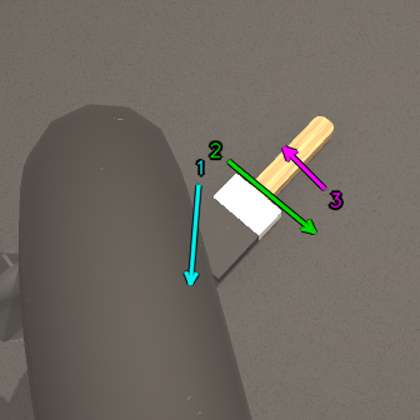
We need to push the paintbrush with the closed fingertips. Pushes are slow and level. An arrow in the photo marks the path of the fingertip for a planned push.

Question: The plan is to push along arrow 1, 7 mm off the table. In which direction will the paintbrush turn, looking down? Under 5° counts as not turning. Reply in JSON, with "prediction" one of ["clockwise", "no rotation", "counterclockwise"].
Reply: {"prediction": "counterclockwise"}
